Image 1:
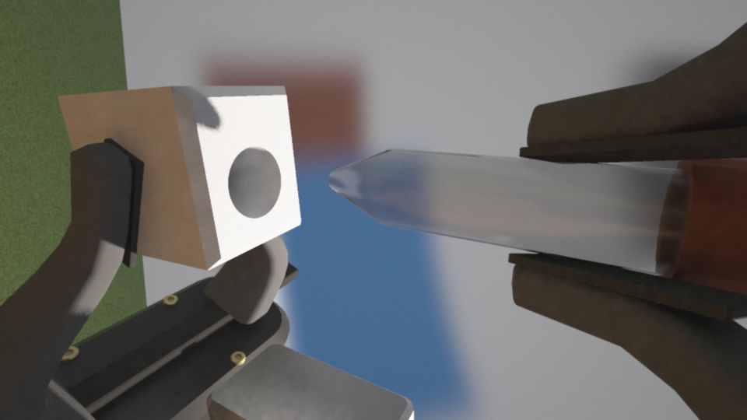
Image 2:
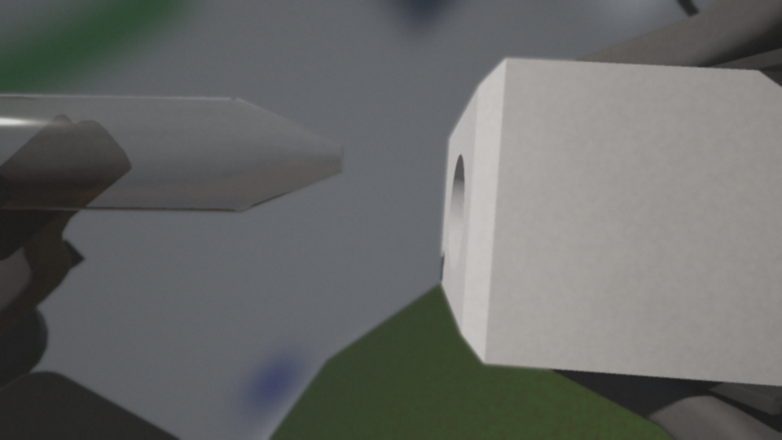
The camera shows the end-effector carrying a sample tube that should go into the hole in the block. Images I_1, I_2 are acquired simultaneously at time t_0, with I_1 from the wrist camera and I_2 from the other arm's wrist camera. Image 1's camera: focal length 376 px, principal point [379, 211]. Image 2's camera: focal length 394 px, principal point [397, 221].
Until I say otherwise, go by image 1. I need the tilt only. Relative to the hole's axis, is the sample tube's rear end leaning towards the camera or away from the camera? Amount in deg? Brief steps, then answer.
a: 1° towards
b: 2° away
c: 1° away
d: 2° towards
Tip at [333, 179]
50 mm back along its center line: [602, 214]
If it were straight, that would be at [604, 196]
The difference has a component of 1.0 px towards the camera
At about 0.58 px/mm, that's 1.0 / 0.58 = 1.7 mm
Its rear end leans asin(1.7 / 50) = 2° that way, so its tip points away from the camera
Answer: d

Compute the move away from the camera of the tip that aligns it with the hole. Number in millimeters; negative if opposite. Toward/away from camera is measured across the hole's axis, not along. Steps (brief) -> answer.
Image 1: tip at [333, 179], hole at [256, 182]
Image 2: tip at [342, 158], hole at [455, 213]
Let g be the gap along the axis, d the offset away from image 1's camera, and s the offset downward in image 1
s ≈ -1.8 mm
In image 1 it looks 15.5 mm out along the axis: 0.71 g + 0.7 d + 0.01 s = 15.5
In image 2 it looks 15.6 mm out along the axis: 0.99 g - 0.03 d - 0.11 s = 15.6
Solving: g = 15.7 mm, d = 6.2 mm
Answer: -6.2
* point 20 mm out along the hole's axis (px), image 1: [333, 188]
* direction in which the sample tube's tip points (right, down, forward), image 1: [-0.87, -0.14, 0.47]
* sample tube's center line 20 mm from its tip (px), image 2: [194, 155]
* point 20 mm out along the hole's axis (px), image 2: [308, 203]
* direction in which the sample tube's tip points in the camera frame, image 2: [1.00, 0.01, 0.01]
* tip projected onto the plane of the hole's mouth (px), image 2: [458, 165]
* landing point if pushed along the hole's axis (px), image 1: [276, 176]
